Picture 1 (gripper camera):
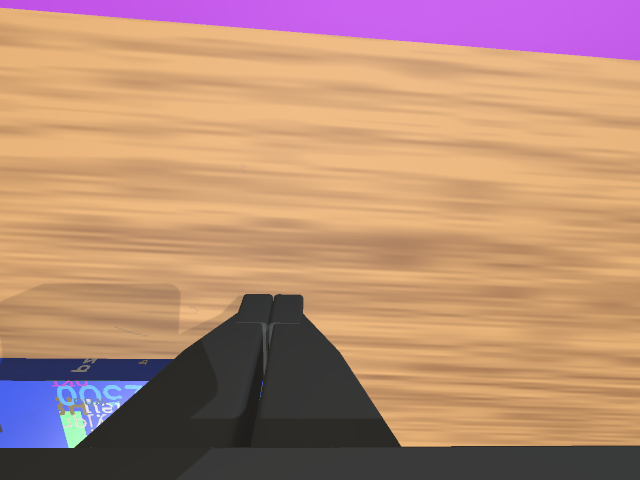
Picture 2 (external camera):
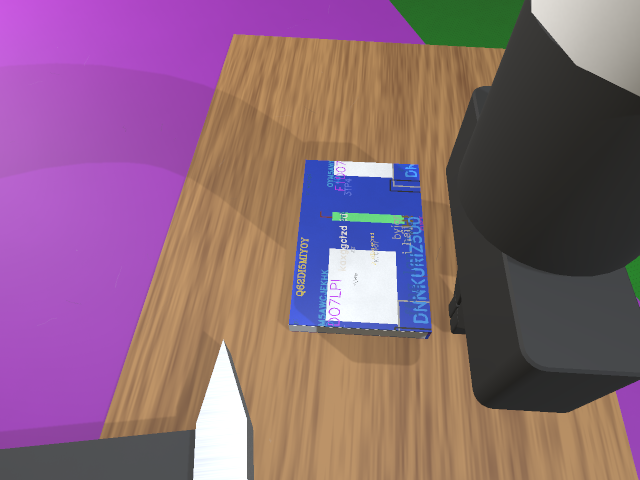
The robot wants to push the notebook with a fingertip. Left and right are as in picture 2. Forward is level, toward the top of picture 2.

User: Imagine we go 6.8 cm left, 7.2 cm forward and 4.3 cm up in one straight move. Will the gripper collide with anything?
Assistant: No
